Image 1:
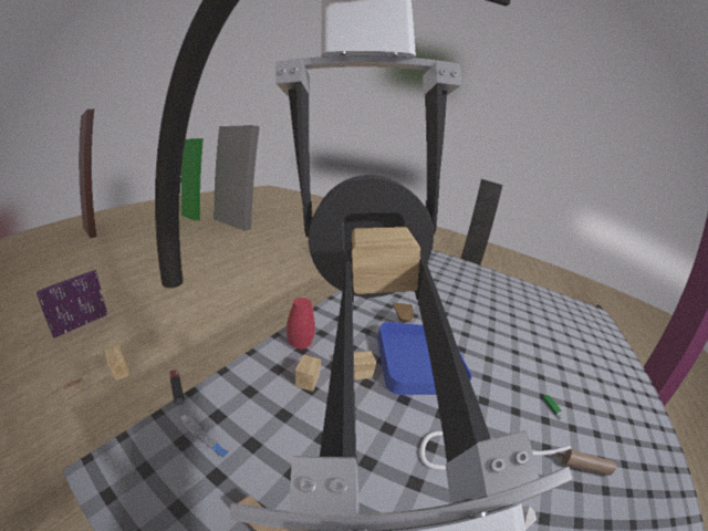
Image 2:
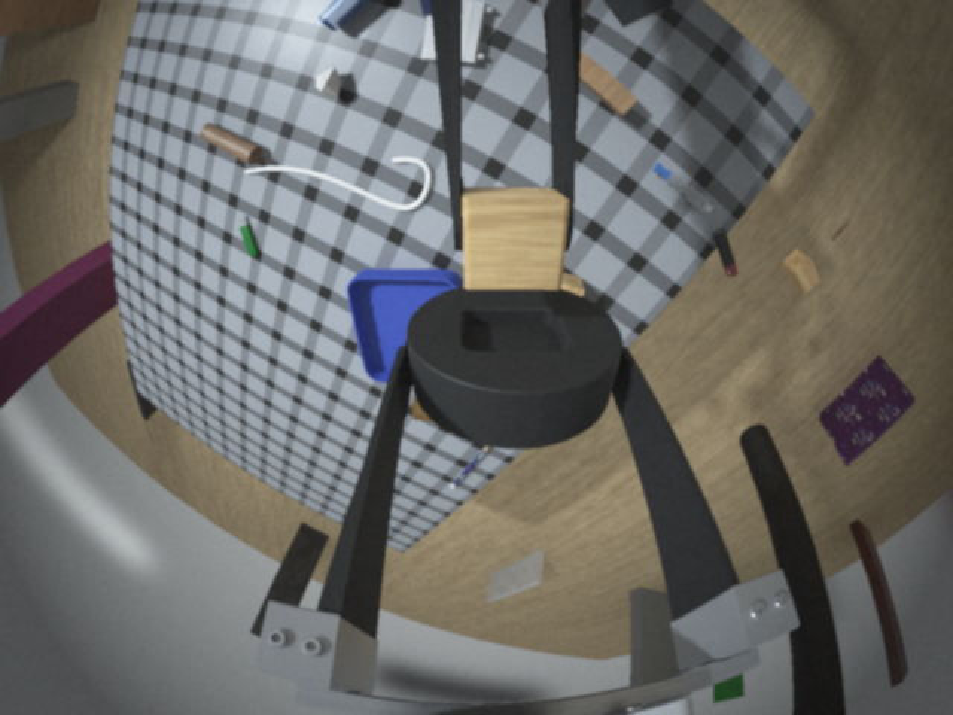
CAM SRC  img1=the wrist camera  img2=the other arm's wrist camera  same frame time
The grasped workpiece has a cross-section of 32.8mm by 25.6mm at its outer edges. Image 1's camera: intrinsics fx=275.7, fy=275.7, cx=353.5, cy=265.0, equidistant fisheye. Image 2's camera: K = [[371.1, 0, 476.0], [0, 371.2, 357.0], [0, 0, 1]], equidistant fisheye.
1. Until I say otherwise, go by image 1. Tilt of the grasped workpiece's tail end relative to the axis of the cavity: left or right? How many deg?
0°
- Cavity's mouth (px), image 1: [373, 237]
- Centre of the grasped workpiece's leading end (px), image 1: [380, 248]
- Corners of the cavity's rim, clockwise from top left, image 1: [343, 215], [403, 214], [401, 259], [345, 260]
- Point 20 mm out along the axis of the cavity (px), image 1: [376, 248]
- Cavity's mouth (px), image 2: [513, 326]
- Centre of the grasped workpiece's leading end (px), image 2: [510, 275]
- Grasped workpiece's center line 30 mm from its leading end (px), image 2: [513, 192]
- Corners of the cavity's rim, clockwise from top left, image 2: [463, 308], [554, 308], [571, 348], [462, 349]
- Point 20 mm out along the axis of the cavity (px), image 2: [516, 278]
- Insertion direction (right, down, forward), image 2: [0.00, 0.82, 0.57]
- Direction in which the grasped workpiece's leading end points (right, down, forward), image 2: [0.00, 0.82, 0.57]
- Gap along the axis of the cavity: 2.1 cm
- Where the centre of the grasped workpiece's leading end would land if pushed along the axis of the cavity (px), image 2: [507, 327]
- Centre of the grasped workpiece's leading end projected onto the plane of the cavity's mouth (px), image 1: [377, 237]
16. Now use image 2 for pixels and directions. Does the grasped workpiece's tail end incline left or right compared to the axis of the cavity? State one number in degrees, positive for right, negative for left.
0
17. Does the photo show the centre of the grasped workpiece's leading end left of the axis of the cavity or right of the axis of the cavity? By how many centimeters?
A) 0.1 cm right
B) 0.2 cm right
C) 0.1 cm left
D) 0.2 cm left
D
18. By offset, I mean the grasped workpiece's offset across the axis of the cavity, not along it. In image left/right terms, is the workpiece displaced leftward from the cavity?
Yes
